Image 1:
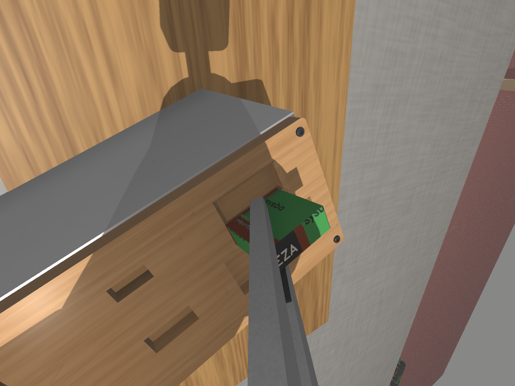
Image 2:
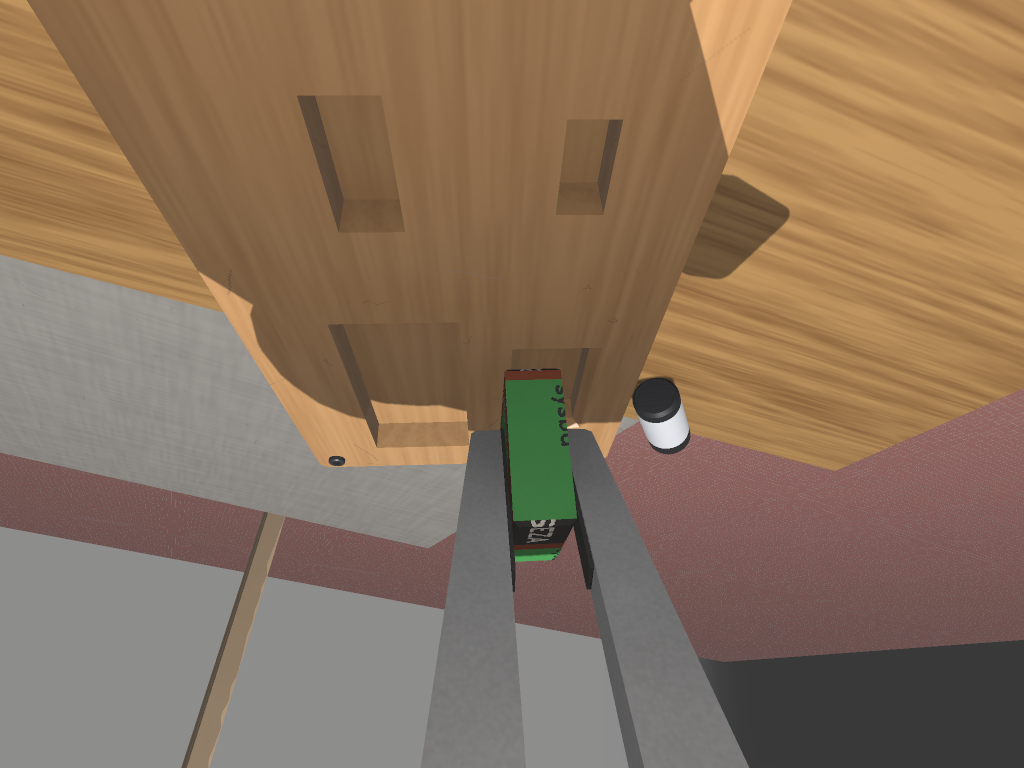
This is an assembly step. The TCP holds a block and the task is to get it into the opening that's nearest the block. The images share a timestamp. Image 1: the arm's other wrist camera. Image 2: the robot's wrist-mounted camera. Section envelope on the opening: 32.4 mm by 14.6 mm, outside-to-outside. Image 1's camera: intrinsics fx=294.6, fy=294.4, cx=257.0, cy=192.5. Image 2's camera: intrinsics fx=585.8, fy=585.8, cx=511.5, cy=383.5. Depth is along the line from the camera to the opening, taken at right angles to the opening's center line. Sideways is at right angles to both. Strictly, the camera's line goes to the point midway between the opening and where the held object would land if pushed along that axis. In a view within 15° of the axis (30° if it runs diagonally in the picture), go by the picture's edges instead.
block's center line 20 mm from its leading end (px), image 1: (281,229)
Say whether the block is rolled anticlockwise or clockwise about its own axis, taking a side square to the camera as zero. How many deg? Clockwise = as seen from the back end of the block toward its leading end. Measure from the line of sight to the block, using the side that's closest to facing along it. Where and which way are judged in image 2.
6° clockwise
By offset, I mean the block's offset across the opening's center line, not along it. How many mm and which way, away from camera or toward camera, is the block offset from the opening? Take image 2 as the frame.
5.6 mm toward the camera.
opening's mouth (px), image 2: (549,393)
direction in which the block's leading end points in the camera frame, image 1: [-0.53, -0.23, 0.82]
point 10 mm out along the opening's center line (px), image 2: (553,431)
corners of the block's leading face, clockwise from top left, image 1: (226,224), (274,190), (281,206), (235,240)
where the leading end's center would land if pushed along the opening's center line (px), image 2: (526,382)
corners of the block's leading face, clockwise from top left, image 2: (508,369), (555,368), (542,425), (503,426)
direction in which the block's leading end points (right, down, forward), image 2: [-0.06, -0.87, 0.48]
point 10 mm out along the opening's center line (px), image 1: (265,202)
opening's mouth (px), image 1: (254,195)
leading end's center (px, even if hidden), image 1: (255,215)
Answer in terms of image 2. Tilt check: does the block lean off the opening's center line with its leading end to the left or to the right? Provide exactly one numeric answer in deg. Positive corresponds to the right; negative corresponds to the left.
-1
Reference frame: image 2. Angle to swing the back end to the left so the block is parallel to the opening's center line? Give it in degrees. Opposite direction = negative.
1
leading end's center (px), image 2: (527,400)
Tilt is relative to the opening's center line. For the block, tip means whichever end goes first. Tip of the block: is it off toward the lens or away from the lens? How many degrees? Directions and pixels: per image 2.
Toward the lens, 2°
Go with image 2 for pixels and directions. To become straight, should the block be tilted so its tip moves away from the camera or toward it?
It should be tilted so its tip moves away from the camera.
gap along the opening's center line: 4.6 mm
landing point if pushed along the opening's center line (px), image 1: (250,211)
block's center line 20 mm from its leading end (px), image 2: (533,487)
